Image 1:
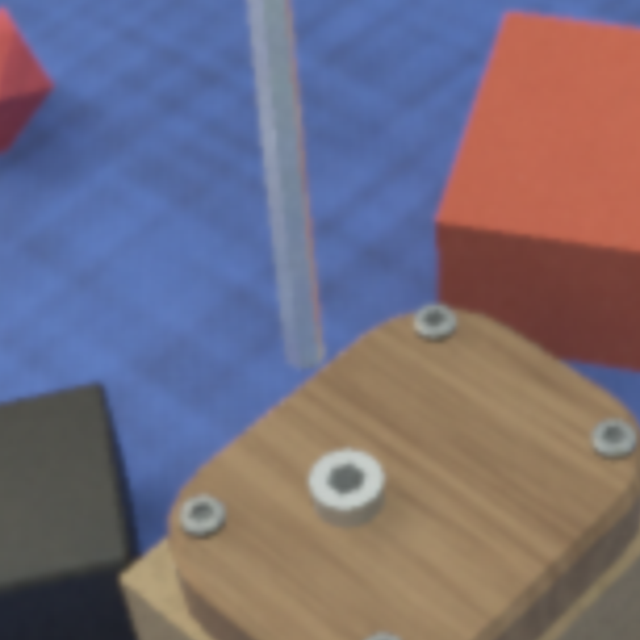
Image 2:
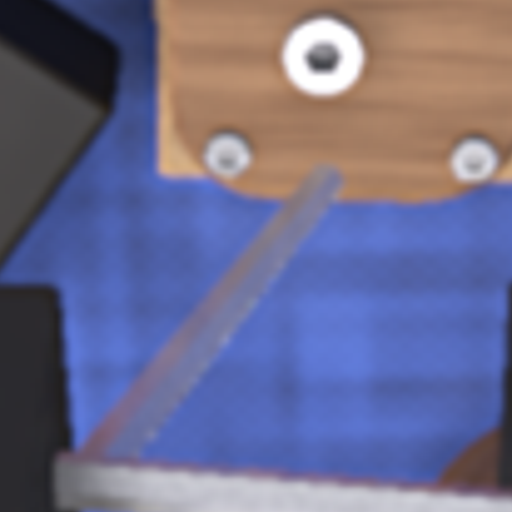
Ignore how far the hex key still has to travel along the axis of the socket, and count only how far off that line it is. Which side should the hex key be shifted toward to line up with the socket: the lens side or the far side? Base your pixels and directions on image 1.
the far side
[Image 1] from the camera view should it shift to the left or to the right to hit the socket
to the right
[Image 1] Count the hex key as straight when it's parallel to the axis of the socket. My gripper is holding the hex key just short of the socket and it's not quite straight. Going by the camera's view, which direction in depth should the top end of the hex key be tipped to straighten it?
Toward the camera
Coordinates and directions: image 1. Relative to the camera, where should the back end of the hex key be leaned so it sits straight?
Toward the camera
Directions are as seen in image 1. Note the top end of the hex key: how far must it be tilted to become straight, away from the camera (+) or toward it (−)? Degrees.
-17°
